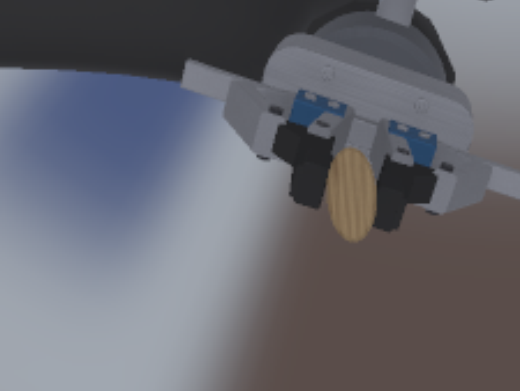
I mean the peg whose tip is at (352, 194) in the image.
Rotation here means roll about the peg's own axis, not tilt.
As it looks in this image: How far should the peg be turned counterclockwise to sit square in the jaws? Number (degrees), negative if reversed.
-19

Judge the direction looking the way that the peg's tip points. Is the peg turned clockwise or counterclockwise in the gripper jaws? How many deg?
19° clockwise
